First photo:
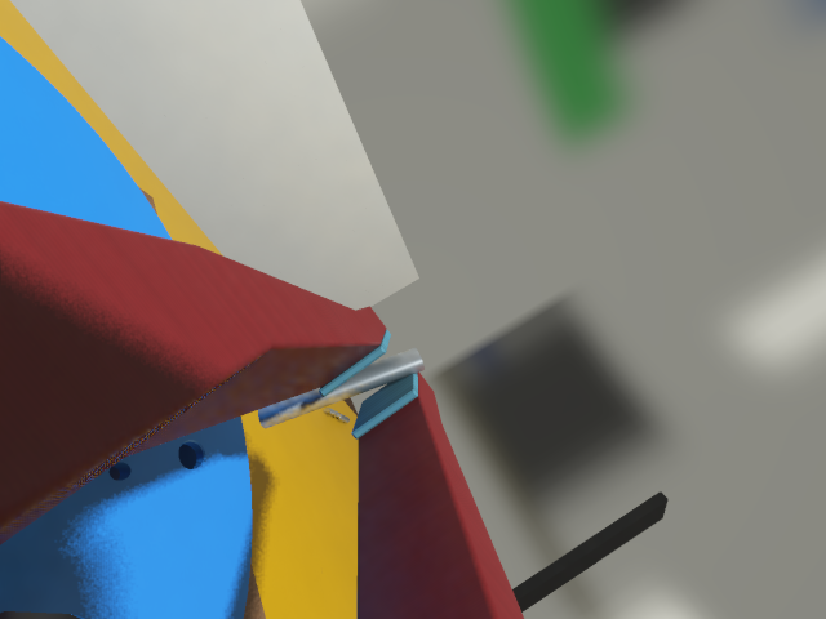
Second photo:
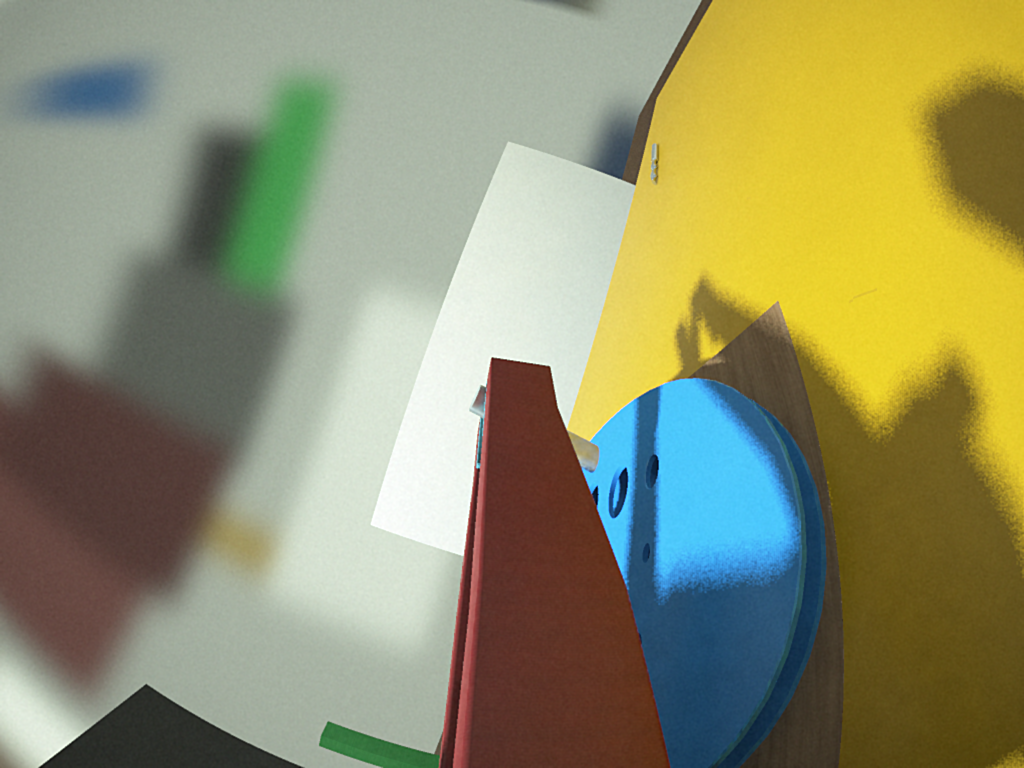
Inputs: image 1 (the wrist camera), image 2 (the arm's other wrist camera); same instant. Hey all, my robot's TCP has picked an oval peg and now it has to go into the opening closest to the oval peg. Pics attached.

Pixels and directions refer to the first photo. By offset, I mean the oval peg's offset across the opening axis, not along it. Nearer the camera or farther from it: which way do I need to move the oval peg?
Farther from it.
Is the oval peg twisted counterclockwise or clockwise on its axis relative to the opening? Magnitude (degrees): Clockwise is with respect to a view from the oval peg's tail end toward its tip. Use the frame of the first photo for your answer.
17° counterclockwise
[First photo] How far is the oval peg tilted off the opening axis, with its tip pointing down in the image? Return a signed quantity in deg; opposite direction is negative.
0
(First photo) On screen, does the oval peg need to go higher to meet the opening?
No
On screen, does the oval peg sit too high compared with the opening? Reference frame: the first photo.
Yes
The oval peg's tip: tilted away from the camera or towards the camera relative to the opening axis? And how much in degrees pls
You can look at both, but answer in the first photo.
4° towards
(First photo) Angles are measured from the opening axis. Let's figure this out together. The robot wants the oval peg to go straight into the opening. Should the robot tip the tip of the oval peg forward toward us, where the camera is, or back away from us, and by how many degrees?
Back away from us, 4 degrees.
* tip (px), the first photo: [264, 415]
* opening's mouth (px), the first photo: [192, 454]
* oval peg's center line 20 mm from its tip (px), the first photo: [337, 388]
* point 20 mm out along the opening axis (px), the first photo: [264, 428]
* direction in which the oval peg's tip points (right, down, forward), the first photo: [-0.94, 0.33, -0.12]
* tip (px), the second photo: [594, 458]
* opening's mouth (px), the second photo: [651, 470]
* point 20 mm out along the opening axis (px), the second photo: [604, 449]
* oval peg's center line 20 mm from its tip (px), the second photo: [541, 431]
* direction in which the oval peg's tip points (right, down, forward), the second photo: [0.87, 0.47, 0.15]
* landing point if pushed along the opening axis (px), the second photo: [645, 481]
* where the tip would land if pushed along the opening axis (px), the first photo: [184, 444]
